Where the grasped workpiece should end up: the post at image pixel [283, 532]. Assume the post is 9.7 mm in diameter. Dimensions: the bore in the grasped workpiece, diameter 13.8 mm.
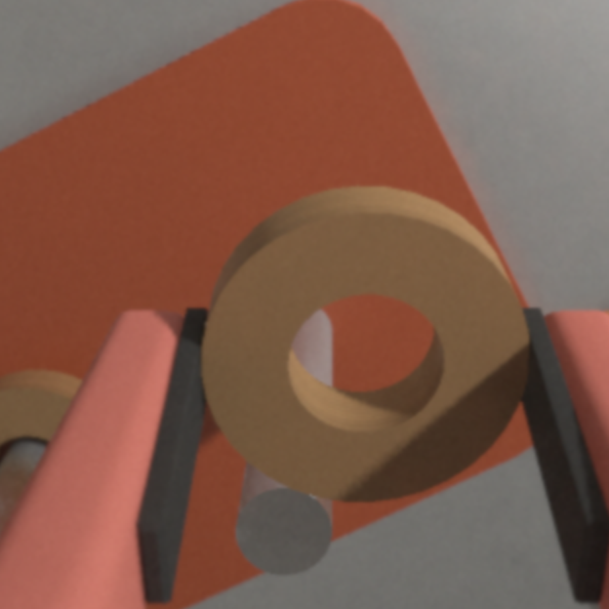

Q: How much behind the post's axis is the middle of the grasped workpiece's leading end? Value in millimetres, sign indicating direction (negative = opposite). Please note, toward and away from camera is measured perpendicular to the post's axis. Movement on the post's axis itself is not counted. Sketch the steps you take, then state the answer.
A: Leading end at [361, 328], post at [283, 532]
Gap along the axis ≈ 1.9 mm
Pushed straight on, it lands at [361, 320]
Its miss has a component of 213.1 px toward the viewer
Scale that way ≈ 9.38 px/mm
Offset = 213.1 / 9.38 = 22.7 mm
Final answer: -22.7

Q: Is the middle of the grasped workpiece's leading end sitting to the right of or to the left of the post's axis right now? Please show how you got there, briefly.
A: Leading end at [361, 328], post at [283, 532]
Gap along the axis ≈ 1.9 mm
Pushed straight on, it lands at [361, 320]
Its miss has a component of 72.9 px to the right
Scale that way ≈ 10.14 px/mm
Offset = 72.9 / 10.14 = 7.2 mm
Final answer: Right

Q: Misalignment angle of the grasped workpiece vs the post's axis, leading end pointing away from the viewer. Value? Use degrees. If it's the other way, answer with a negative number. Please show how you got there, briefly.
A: If it were straight, the grasped workpiece would be seen about 23° from end-on
It's seen about 30° from end-on
Its rear end leans 30 - 23 = 7° away from the viewer, so its leading end points toward the viewer
Final answer: -7

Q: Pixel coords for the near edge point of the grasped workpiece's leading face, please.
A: [367, 185]

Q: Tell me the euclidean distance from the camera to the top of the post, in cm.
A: 10.6 cm

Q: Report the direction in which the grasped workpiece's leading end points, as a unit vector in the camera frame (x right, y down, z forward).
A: [-0.04, -0.30, 0.95]

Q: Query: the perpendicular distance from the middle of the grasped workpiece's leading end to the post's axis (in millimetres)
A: 23.8
